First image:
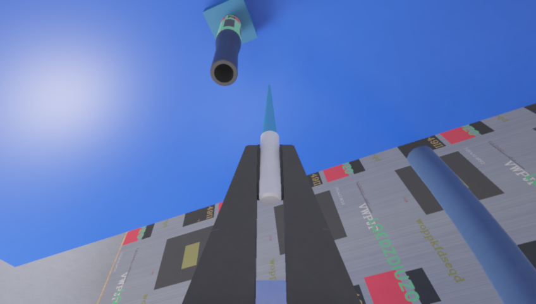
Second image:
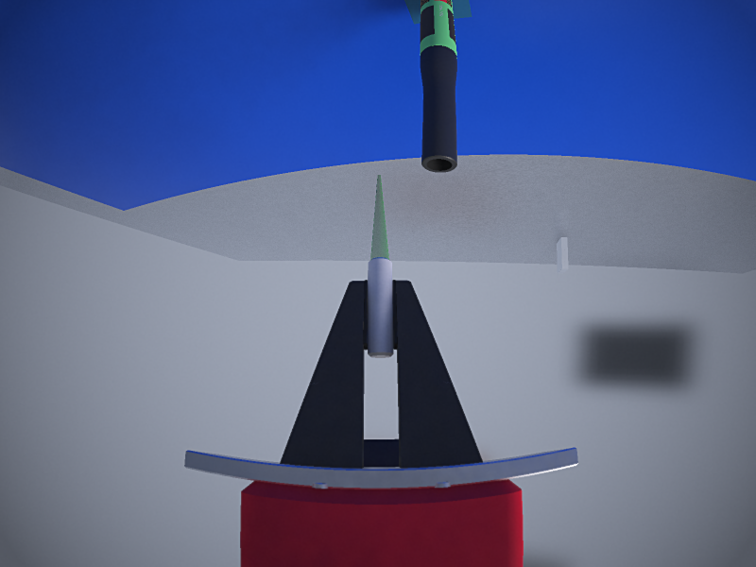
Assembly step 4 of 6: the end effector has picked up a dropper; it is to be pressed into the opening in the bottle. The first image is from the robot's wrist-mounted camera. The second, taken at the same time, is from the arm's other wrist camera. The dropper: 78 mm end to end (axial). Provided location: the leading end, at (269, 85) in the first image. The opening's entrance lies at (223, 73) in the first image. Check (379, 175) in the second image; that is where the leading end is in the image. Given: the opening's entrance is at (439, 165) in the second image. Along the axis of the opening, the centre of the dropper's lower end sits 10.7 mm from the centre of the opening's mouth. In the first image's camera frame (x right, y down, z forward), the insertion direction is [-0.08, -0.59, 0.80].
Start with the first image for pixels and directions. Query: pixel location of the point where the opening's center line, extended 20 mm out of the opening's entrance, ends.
(222, 86)
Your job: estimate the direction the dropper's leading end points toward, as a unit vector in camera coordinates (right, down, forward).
[0.00, -0.76, 0.65]
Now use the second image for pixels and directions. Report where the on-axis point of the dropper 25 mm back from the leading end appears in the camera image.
(379, 223)
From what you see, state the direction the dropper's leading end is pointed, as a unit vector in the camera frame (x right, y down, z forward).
[-0.01, -0.94, 0.35]
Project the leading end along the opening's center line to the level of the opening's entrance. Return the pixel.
(380, 154)
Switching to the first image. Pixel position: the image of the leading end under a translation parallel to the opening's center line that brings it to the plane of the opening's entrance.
(267, 79)
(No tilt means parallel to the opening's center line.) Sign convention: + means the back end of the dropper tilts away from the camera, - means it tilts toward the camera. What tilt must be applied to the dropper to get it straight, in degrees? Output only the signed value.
-13
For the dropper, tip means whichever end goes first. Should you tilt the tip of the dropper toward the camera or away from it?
away
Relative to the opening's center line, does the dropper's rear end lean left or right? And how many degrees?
Left, 4 deg
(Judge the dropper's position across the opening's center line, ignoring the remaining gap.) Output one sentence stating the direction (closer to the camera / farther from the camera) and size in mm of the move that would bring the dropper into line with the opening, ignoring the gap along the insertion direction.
Move it 4.4 mm closer to the camera.
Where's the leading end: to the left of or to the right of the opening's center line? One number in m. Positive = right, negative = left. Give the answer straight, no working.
0.0275
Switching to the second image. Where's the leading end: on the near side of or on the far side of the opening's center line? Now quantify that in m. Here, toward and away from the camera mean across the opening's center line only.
Near side, 0.0066 m
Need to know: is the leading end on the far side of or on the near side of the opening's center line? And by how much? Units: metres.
Near side, 0.0066 m
